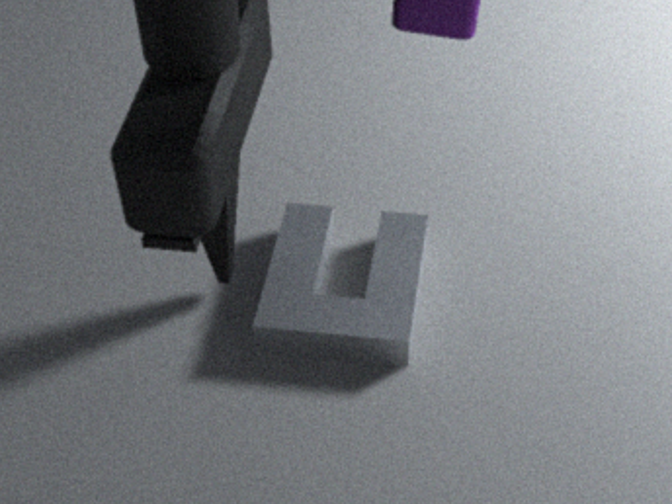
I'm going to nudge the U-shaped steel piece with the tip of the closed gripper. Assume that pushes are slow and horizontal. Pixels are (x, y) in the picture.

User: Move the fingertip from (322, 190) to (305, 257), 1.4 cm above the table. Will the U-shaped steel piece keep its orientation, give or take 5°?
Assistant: No.
